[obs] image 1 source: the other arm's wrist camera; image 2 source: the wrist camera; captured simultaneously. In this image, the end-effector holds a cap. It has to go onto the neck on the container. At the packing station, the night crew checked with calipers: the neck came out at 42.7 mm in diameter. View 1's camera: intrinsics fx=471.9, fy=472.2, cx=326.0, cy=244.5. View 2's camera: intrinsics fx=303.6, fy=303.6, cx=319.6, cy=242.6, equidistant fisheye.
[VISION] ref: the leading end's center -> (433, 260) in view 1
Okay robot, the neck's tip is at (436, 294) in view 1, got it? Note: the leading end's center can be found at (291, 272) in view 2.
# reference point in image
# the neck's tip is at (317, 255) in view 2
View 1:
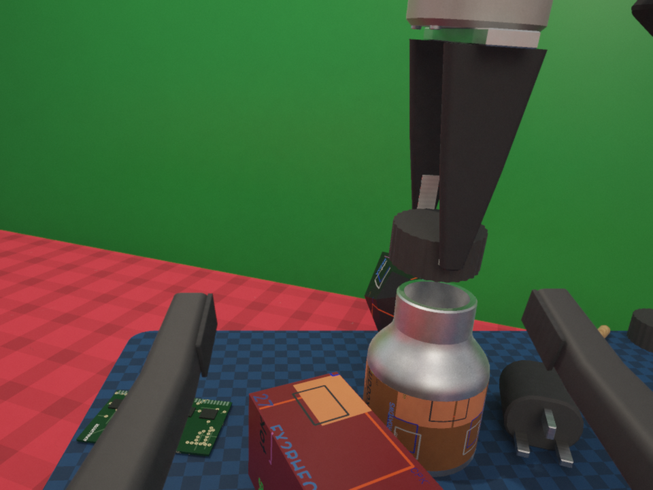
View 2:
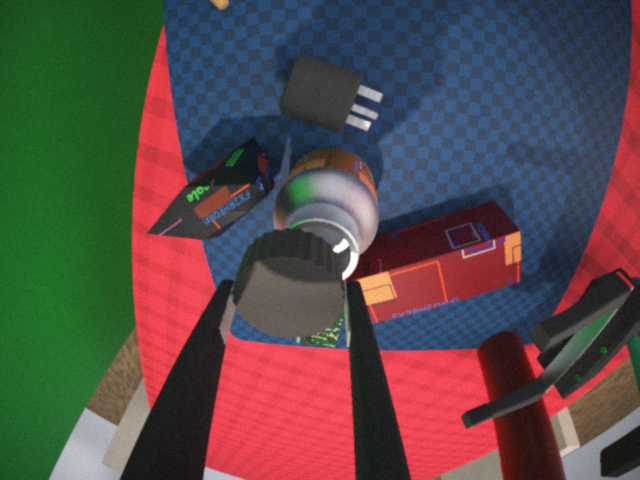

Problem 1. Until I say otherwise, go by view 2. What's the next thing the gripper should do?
Tilt the cap's tail end 6.1 degrees to the left, pivoting on its leading end. Shift the cap 11 mm to the right and 3 mm toward the viewer. Then push it straight on.
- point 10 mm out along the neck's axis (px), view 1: (439, 276)
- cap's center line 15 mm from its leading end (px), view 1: (437, 235)
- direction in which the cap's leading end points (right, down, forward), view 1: [-0.06, 0.91, 0.42]
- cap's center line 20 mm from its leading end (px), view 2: (288, 300)
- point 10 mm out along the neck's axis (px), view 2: (315, 267)
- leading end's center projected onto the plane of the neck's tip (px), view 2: (296, 254)
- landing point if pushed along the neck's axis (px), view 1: (430, 285)
